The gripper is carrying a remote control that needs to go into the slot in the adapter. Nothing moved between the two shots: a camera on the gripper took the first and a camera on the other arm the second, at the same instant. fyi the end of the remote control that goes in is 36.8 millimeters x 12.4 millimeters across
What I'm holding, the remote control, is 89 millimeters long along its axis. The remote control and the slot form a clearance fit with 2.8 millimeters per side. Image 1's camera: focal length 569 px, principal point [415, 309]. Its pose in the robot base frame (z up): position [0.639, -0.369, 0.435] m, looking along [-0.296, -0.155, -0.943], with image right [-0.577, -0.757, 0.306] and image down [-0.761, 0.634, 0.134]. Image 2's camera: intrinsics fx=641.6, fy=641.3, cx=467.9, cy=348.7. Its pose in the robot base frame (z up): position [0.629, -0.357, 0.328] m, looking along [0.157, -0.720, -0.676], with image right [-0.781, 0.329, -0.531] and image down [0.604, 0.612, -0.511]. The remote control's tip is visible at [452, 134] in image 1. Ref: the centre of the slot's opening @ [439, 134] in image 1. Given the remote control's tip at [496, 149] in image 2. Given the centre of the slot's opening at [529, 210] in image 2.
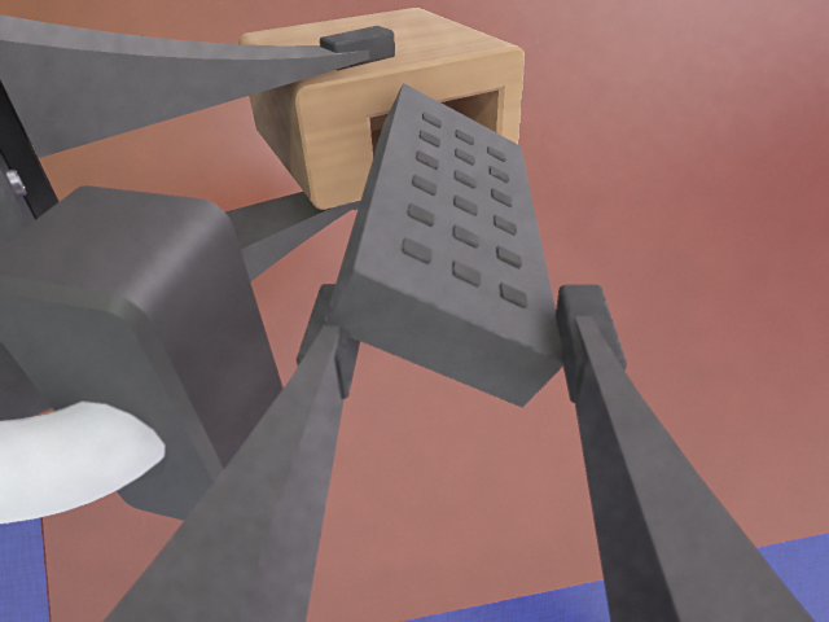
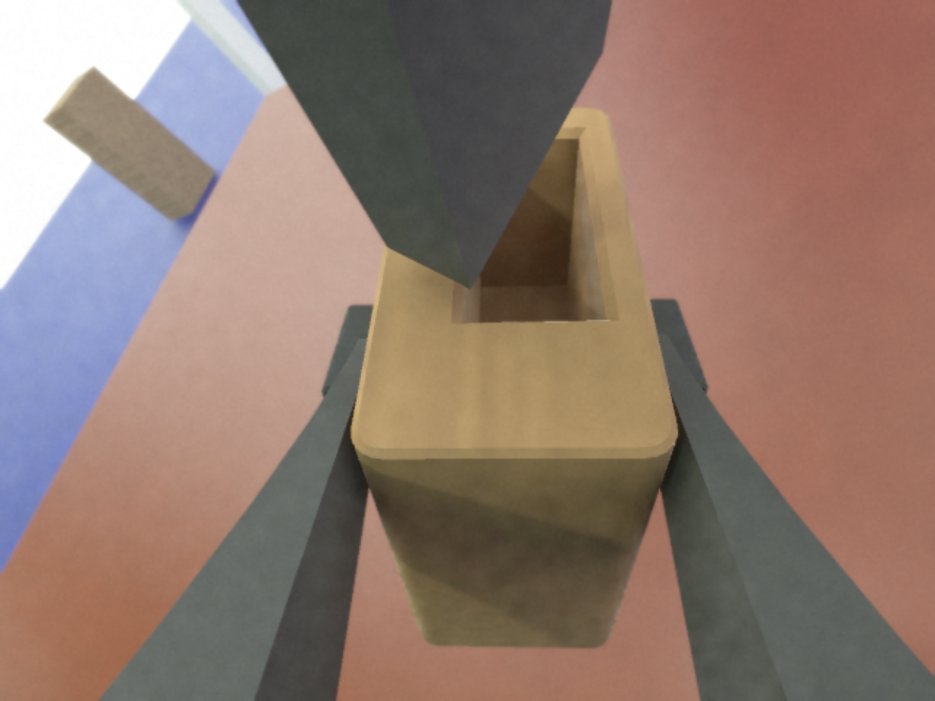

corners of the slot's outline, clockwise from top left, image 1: [371, 119], [501, 91], [497, 148], [376, 179]
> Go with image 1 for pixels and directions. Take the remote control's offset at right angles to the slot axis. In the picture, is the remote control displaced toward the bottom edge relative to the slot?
No
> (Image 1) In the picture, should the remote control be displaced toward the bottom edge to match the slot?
Yes
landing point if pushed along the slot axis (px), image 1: [433, 121]
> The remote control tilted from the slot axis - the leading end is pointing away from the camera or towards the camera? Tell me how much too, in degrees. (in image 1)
25° away
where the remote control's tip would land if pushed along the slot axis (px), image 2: [498, 219]
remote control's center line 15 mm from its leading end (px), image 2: [490, 81]
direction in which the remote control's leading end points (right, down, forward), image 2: [0.09, 0.19, 0.98]
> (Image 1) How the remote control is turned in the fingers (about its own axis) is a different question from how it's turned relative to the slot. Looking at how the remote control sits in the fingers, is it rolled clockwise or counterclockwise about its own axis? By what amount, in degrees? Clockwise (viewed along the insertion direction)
29° clockwise
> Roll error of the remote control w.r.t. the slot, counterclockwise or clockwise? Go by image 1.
clockwise
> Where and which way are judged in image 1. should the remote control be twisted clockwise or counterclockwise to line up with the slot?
counterclockwise
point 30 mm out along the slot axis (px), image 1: [493, 173]
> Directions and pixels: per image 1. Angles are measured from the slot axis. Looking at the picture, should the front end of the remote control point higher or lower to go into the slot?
lower
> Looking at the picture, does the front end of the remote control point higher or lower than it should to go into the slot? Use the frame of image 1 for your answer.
higher
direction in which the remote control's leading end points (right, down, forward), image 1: [0.06, -0.62, 0.79]
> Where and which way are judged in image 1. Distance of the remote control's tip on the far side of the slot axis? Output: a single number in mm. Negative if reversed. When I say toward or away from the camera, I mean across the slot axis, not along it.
-4.3
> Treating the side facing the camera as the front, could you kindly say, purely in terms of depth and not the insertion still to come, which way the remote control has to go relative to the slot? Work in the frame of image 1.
Toward the back
